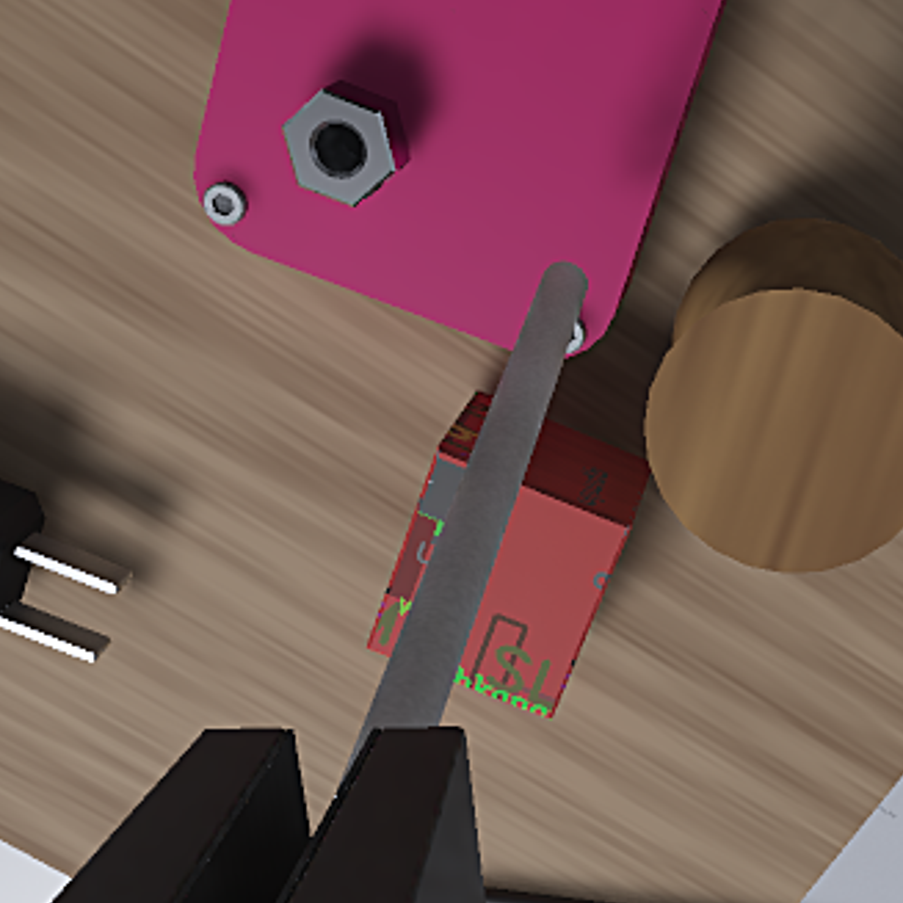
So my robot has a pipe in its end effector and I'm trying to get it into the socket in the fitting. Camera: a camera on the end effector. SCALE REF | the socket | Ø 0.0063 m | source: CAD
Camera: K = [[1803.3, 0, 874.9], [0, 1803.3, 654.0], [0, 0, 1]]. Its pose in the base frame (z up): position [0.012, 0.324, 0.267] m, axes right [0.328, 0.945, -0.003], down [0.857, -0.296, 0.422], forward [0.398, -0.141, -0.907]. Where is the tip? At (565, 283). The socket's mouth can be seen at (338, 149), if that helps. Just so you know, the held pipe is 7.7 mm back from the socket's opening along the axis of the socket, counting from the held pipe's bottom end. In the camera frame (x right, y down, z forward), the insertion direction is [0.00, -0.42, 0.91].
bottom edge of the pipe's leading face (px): (567, 304)
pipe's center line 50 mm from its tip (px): (497, 466)
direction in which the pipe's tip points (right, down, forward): [0.00, -0.56, 0.83]
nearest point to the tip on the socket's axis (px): (321, 159)
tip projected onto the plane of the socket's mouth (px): (574, 269)
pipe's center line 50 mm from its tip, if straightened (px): (489, 395)
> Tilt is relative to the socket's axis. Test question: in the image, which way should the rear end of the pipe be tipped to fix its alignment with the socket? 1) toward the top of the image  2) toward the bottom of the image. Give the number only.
1
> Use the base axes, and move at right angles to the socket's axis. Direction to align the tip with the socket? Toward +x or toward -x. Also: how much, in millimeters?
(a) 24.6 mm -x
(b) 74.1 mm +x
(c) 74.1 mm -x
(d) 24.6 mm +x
a
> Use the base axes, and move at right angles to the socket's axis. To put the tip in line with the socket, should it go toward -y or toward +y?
-y
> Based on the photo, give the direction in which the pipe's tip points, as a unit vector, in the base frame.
[-0.15, 0.05, -0.99]
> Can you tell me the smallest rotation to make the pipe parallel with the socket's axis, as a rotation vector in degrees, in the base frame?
[-3, -9, 0]
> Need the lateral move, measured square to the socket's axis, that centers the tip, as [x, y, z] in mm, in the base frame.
[-24.6, -22.9, 0.0]
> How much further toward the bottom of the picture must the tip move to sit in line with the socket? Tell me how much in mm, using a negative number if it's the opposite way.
-15.7
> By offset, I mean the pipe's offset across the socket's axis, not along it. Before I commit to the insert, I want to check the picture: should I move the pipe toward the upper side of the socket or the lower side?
Move it toward the upper side in the picture.
